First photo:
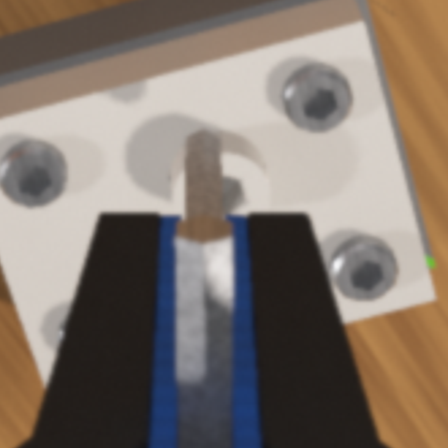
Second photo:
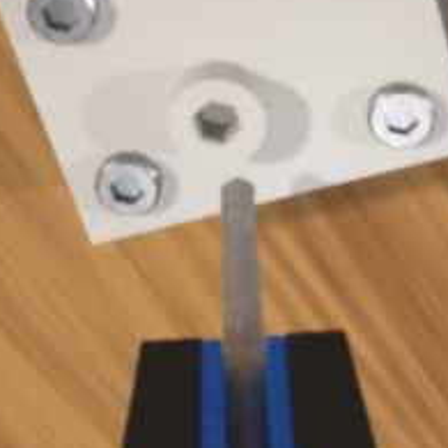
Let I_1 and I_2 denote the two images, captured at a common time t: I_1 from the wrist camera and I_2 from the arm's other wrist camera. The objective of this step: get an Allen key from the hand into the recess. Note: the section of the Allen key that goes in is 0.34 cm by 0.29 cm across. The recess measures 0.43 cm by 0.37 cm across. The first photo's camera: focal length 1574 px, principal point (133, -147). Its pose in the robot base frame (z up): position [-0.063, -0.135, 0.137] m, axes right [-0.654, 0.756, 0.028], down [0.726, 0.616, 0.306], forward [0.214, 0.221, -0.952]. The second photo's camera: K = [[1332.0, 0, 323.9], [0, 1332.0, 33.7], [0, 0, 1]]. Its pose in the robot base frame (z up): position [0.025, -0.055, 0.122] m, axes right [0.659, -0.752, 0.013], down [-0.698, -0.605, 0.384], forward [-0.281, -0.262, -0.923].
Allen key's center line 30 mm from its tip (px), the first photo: (204, 342)
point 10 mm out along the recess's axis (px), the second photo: (209, 180)
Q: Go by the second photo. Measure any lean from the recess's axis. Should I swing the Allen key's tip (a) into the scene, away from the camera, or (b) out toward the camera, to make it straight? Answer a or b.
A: a
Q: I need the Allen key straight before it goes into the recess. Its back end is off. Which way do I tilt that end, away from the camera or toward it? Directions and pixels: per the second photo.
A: Toward the camera.
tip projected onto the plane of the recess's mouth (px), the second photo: (238, 182)
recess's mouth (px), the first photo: (221, 197)
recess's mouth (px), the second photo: (216, 124)
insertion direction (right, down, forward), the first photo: [-0.03, -0.31, 0.95]
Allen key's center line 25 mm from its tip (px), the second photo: (245, 389)
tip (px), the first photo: (203, 146)
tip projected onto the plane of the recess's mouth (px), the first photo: (202, 136)
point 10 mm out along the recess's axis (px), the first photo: (232, 262)
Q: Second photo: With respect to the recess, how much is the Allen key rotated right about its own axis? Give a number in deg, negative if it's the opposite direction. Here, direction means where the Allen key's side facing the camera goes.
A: 15
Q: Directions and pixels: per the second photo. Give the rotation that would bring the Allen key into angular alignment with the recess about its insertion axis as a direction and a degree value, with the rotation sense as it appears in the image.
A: anticlockwise 15 deg
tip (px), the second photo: (237, 191)
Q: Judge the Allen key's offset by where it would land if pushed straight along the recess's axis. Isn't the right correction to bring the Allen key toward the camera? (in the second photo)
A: Yes
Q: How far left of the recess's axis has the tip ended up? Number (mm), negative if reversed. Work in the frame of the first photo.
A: 0.9
